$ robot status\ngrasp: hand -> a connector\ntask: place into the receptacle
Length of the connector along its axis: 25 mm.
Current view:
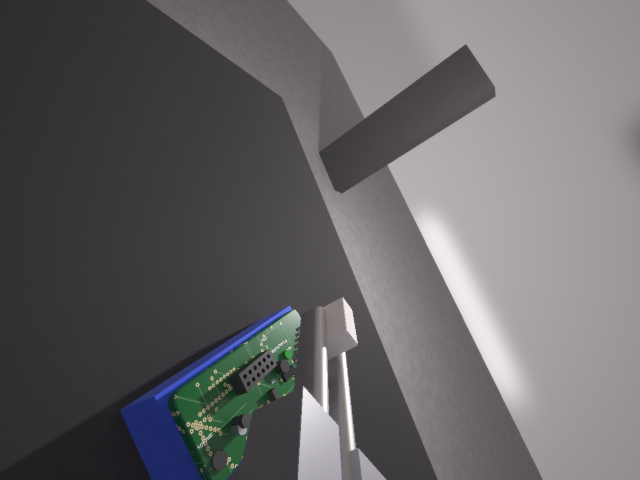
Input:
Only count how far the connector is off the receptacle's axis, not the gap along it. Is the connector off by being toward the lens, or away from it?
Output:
Toward the lens, 2 mm.
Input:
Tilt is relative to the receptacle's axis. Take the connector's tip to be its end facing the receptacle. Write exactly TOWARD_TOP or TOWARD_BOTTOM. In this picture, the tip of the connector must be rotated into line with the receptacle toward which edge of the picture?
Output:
TOWARD_TOP
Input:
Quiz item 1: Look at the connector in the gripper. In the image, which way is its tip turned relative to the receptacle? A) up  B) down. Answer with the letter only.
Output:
B
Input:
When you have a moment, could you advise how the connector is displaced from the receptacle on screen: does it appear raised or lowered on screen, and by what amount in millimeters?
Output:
Raised, 3 mm
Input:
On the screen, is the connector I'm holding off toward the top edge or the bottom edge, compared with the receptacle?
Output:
top
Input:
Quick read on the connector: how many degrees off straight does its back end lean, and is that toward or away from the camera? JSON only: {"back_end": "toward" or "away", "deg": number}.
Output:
{"back_end": "away", "deg": 14}
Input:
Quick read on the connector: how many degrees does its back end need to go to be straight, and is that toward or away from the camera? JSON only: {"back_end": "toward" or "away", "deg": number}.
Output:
{"back_end": "toward", "deg": 14}
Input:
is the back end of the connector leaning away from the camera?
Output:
yes
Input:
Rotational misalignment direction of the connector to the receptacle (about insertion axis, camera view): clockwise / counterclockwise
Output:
counterclockwise
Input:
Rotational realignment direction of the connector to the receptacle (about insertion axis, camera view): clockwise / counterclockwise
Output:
clockwise
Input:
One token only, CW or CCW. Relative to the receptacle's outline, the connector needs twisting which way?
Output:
CW
